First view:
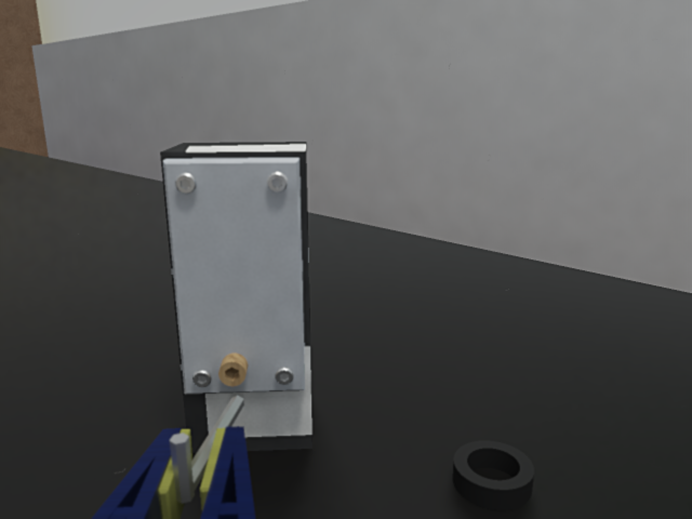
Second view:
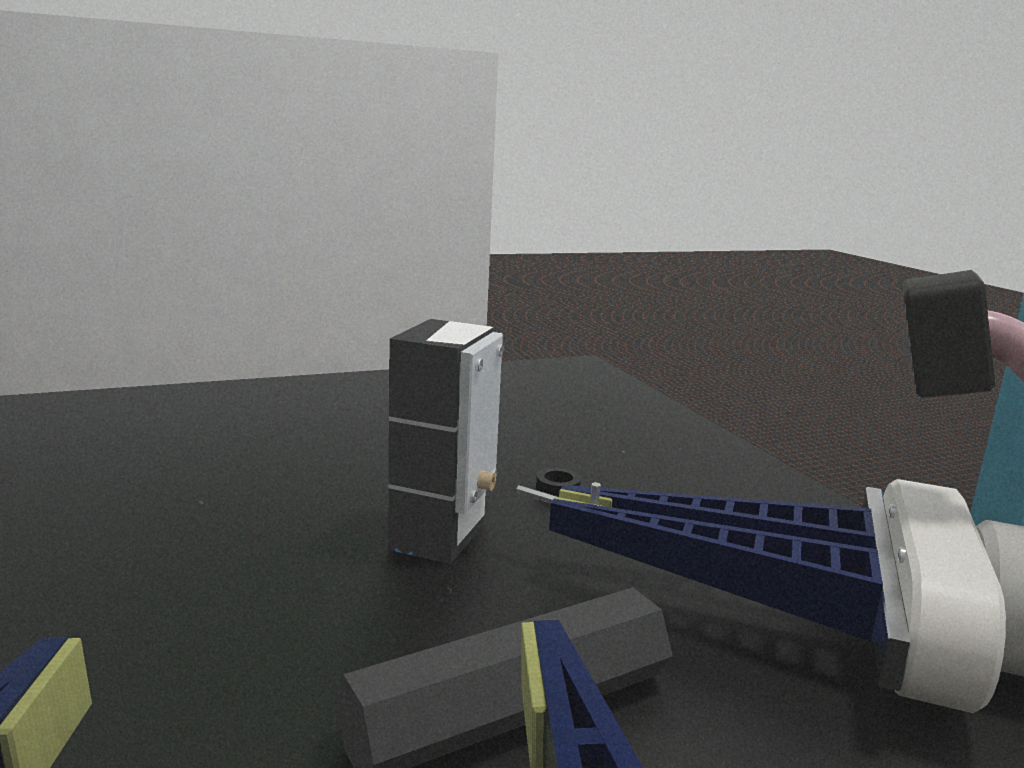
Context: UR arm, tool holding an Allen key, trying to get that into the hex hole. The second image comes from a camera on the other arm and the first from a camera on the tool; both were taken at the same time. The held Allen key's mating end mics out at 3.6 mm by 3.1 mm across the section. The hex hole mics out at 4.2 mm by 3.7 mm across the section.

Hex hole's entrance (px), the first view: [232, 374]
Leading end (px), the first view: [238, 401]
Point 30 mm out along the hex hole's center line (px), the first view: [213, 440]
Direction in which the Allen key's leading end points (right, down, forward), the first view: [0.14, -0.29, 0.95]
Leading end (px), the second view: [518, 489]
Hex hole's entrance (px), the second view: [492, 481]
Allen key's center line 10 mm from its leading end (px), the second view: [540, 496]
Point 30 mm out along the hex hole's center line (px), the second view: [565, 495]
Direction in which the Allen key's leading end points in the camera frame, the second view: [-0.86, -0.20, 0.47]
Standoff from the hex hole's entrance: 9.8 mm
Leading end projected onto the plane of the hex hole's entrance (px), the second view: [494, 484]
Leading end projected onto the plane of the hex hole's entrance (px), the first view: [242, 382]
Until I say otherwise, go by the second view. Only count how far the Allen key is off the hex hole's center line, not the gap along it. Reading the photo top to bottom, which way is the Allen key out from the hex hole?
Toward the bottom
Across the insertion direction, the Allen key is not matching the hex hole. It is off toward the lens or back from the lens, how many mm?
Back from the lens, 3.4 mm.
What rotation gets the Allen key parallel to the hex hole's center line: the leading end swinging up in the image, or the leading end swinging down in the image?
Down
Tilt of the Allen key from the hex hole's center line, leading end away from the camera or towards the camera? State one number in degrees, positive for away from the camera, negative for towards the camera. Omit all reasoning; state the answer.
10
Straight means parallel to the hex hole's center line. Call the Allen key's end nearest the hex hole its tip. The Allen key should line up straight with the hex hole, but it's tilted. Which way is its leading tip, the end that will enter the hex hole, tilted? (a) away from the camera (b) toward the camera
a
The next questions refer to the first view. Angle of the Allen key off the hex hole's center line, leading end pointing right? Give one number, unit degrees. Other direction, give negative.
11
